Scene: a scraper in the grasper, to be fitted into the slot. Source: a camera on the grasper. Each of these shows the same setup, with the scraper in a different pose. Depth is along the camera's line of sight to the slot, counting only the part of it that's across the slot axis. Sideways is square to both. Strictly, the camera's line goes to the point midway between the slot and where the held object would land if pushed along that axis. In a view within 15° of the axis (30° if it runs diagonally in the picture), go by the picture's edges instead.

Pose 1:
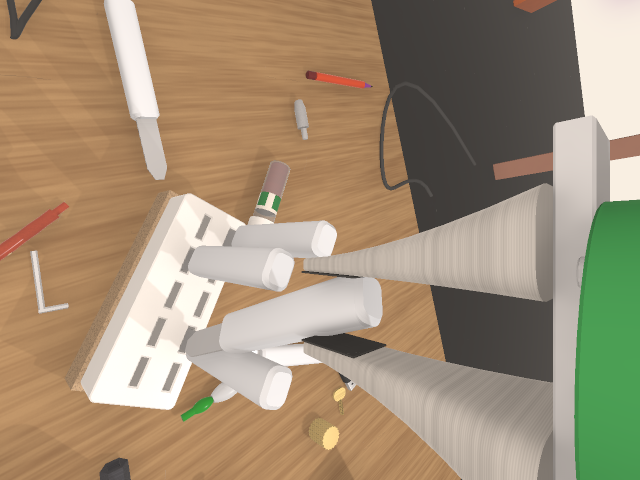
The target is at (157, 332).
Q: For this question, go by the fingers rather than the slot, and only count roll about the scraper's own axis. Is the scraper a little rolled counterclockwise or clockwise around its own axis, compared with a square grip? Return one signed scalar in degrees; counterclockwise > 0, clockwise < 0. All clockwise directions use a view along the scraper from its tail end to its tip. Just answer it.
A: -25

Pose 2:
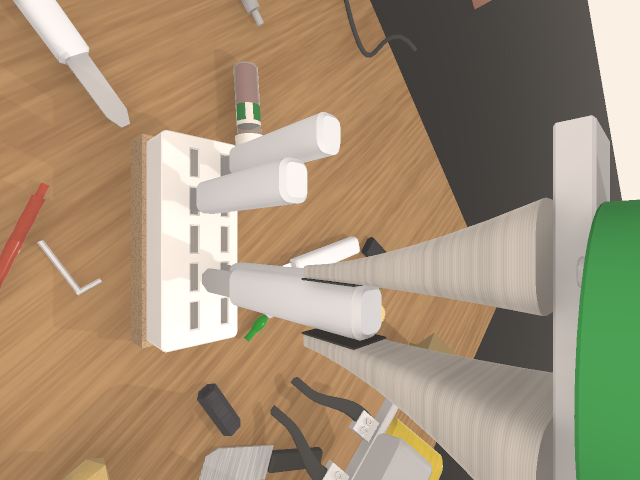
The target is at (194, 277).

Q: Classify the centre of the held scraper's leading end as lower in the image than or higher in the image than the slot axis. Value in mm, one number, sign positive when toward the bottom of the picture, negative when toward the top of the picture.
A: 0.0

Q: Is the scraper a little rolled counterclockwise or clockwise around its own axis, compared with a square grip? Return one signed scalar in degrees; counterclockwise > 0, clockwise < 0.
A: 0

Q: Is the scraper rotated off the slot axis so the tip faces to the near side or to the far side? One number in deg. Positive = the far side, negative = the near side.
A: 0

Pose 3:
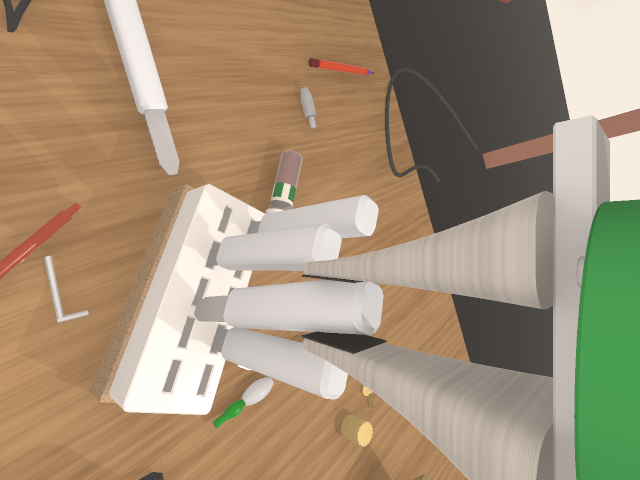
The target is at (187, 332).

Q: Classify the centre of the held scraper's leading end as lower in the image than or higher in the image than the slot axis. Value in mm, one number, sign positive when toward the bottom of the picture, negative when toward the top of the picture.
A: -13.0

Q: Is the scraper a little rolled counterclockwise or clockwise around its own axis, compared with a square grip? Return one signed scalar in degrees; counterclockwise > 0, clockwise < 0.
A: -24

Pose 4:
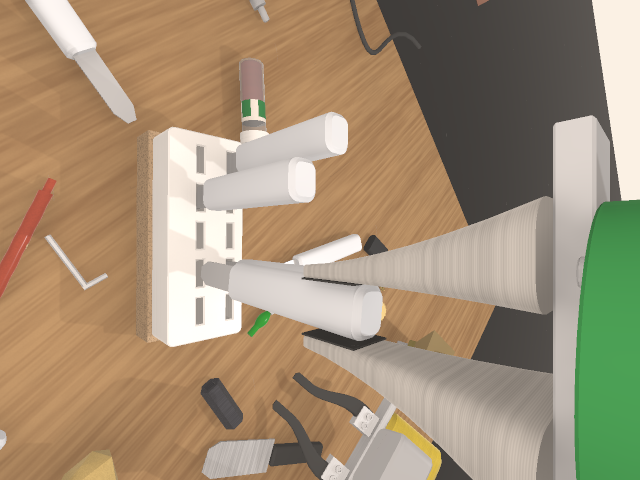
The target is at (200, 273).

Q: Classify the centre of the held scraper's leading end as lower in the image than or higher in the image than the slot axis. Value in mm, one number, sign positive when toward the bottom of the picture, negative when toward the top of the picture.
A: -1.2

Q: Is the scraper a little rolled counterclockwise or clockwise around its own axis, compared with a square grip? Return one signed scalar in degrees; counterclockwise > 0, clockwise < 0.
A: -5

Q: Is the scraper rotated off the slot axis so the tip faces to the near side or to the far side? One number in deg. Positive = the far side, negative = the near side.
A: -1
